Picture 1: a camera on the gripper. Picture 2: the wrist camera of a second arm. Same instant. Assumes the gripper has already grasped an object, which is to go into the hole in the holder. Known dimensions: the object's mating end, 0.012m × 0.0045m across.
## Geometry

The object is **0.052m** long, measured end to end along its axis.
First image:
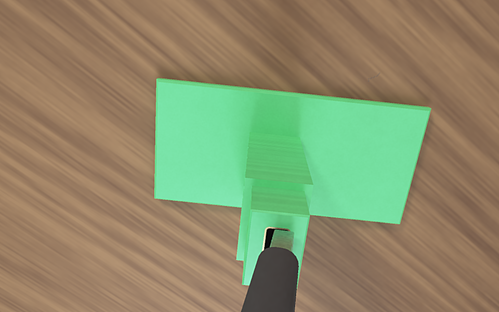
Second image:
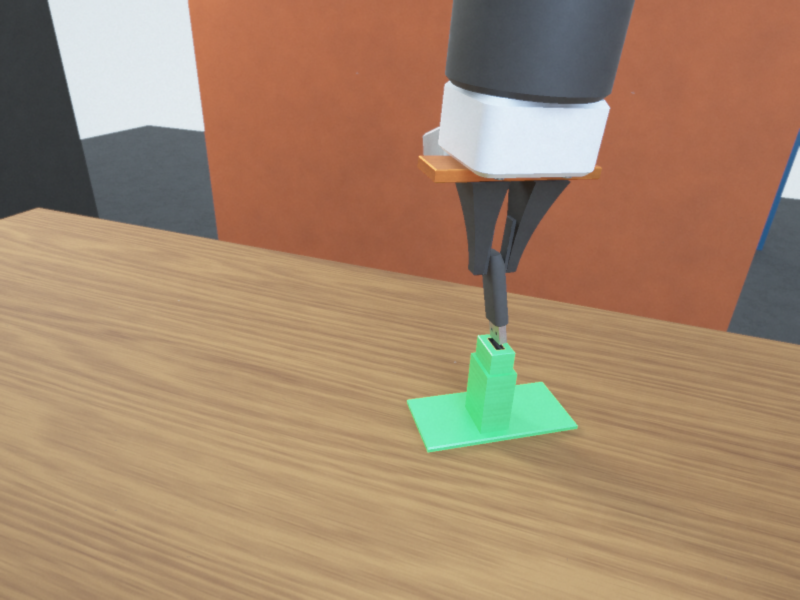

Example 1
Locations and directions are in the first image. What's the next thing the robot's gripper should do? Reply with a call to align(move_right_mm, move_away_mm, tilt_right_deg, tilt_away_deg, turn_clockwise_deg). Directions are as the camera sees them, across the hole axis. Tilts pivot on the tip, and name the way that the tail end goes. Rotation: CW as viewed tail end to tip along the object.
align(-1.8, 0.8, 8, 6, 4)
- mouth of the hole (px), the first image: [274, 252]
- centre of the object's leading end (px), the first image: [282, 253]
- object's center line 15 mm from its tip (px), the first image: [274, 292]
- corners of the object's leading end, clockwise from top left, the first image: [274, 228], [294, 231], [290, 278], [271, 275]
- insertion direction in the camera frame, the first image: [0.03, -0.35, 0.94]
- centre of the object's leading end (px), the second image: [498, 339]
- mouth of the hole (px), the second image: [496, 343]
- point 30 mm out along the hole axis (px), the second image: [502, 295]
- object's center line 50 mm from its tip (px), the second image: [492, 255]
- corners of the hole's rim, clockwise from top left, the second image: [487, 338], [495, 337], [505, 349], [496, 350]
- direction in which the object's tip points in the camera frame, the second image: [0.14, 0.89, 0.43]
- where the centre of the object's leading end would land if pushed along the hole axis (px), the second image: [498, 342]
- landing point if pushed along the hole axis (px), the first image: [282, 249]
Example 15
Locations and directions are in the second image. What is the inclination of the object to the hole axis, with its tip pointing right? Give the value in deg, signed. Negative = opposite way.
10
